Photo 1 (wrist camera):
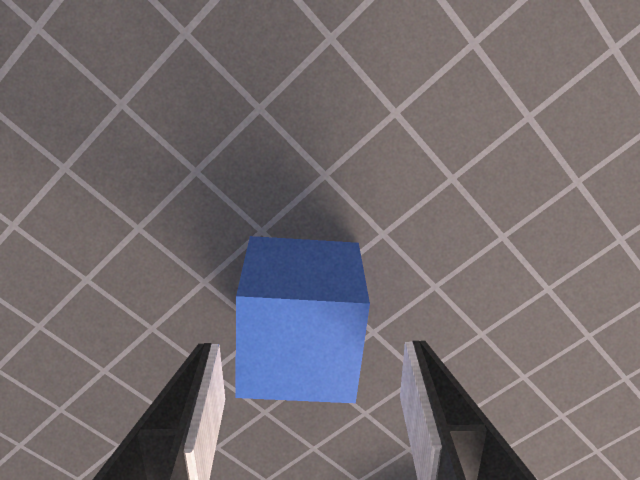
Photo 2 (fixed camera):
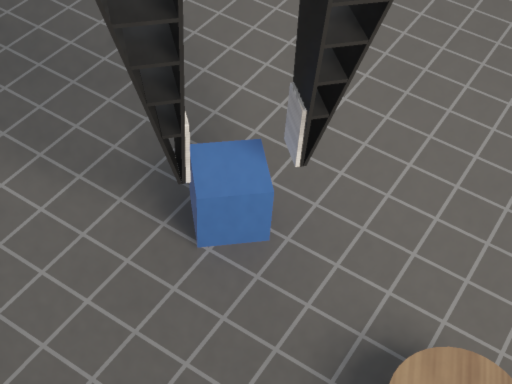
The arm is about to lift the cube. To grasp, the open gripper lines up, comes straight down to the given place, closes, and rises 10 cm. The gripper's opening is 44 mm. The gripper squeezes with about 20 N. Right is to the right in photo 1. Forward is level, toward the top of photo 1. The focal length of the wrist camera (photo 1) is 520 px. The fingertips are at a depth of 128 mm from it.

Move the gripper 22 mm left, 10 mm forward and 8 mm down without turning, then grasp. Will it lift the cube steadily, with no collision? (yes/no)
no
